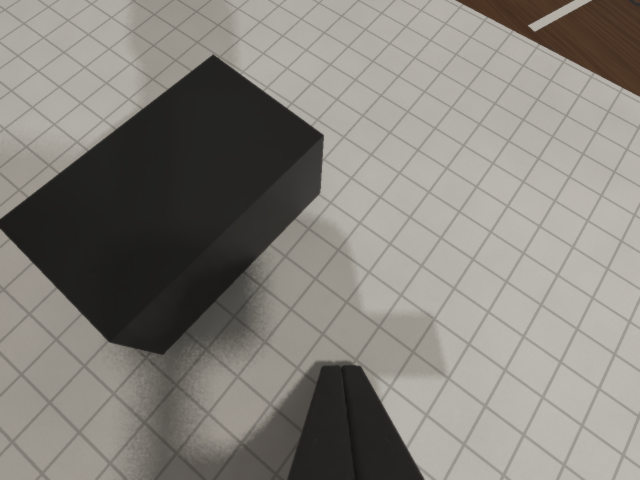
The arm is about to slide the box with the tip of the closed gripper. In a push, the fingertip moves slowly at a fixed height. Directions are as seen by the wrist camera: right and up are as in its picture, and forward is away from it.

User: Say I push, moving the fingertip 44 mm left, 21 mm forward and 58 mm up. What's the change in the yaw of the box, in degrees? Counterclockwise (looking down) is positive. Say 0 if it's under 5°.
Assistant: 20

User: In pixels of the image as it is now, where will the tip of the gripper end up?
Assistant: (215, 194)
